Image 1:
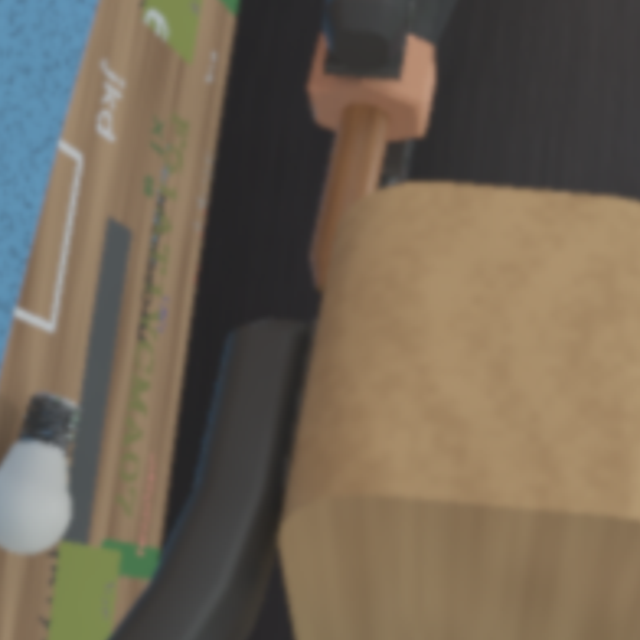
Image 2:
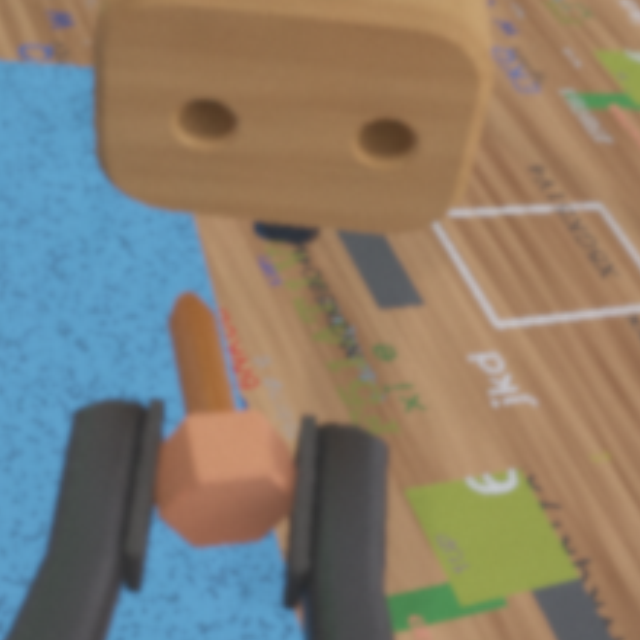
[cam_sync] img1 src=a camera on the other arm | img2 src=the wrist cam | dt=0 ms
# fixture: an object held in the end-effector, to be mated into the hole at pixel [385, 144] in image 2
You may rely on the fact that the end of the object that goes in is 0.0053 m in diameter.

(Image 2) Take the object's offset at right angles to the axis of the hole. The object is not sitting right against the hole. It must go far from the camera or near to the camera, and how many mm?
Near to the camera, by 17.3 mm.
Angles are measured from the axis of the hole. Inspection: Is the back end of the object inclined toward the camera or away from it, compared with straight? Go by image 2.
The back end is inclined 3° toward the camera.
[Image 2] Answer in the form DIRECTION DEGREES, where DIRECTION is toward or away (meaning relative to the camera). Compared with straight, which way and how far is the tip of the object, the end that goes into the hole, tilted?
away 3
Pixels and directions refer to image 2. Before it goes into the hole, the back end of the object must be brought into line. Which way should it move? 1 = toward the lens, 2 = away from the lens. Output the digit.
2
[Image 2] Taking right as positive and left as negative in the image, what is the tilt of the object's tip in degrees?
-15°
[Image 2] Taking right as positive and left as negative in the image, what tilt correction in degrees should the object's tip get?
15°
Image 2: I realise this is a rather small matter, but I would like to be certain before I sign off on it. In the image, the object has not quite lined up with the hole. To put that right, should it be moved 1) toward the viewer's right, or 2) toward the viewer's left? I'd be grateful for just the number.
1
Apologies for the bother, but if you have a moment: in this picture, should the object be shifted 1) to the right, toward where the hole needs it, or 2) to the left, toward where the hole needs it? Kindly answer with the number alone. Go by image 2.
1
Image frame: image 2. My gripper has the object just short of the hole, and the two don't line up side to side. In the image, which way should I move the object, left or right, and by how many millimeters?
Right, 19.8 mm
